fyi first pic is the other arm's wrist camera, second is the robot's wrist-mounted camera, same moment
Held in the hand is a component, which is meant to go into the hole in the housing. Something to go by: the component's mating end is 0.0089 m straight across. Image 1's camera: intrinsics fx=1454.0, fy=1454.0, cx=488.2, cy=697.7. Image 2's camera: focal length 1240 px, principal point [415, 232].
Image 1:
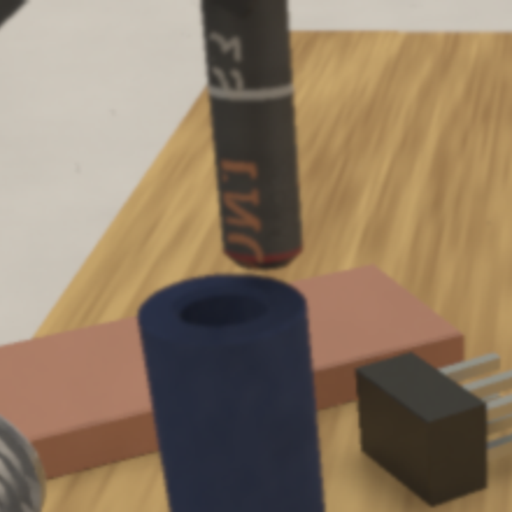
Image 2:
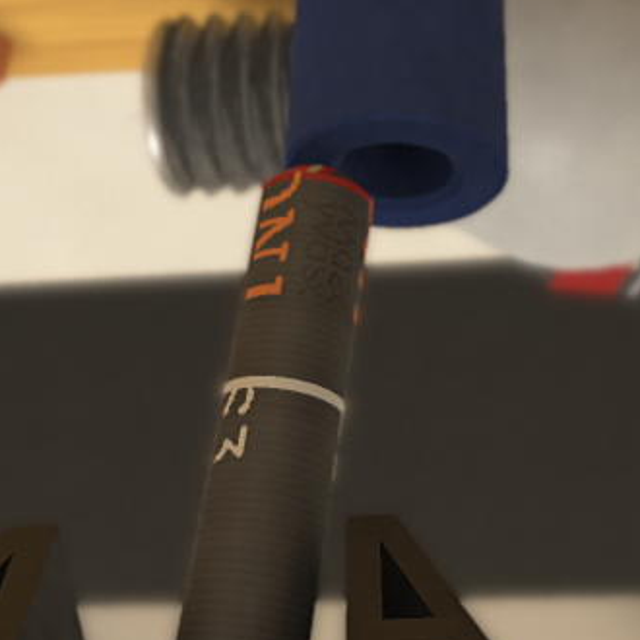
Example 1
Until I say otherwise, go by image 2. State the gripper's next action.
Tilt the component's back end 6° right, pivoting on its tip. Shift the component 6.2 mm right and 3.0 mm to the far side. Then slide it straight in.
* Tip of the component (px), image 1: [264, 262]
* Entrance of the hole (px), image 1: [222, 305]
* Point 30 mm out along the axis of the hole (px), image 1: [184, 11]
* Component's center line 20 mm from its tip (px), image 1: [249, 70]
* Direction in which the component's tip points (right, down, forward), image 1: [-0.01, 0.84, 0.55]
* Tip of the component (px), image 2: [319, 185]
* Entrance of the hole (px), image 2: [396, 178]
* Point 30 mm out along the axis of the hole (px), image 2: [388, 542]
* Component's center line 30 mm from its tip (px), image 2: [256, 565]
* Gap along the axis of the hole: 2.6 mm
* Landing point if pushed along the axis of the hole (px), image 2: [321, 157]
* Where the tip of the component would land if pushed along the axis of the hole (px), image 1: [266, 285]
